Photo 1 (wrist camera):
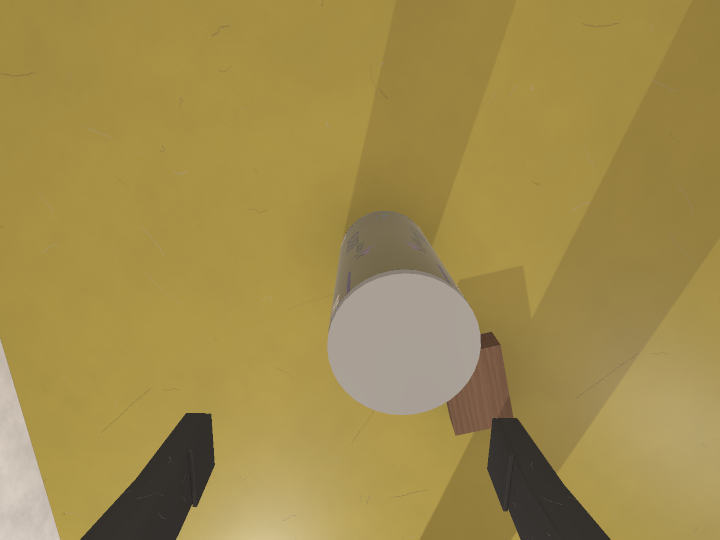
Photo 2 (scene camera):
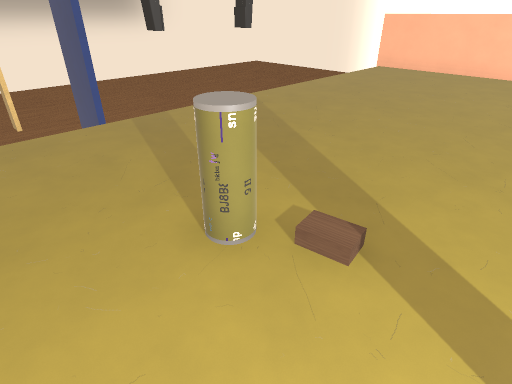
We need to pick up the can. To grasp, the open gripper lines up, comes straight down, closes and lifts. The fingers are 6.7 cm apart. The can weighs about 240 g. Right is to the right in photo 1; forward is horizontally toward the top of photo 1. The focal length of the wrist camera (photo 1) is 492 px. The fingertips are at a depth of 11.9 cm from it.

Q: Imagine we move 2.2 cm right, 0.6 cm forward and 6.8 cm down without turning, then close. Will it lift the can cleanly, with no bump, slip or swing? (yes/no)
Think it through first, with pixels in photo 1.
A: Open fingertips: (321, 315) and (501, 318)
Their height above the table: 11.9 cm
Way in: clear.
The fingers overlap it by 1.5 cm from their tips.
Width at the pads: 5.3 cm
Once gripped, the pads press on it head-on.
Weight: about 240 g
Center of mass: (391, 287), 0.5 cm horizontally from the middle of where it's gripped
The pads can hold that.
Answer: yes

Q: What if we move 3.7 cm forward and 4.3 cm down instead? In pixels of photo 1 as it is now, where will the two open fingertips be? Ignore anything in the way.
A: (243, 250) and (461, 254)

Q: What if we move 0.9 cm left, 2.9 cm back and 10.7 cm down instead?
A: (263, 354) and (406, 357)

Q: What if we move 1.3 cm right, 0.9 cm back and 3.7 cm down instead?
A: (288, 394) and (497, 398)

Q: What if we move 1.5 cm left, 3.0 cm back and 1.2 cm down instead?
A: (180, 506) and (417, 510)

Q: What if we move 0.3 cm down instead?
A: (216, 432) and (486, 436)

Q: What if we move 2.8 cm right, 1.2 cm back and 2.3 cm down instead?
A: (333, 426) and (560, 429)

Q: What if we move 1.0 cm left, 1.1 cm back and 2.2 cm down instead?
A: (203, 427) and (433, 430)
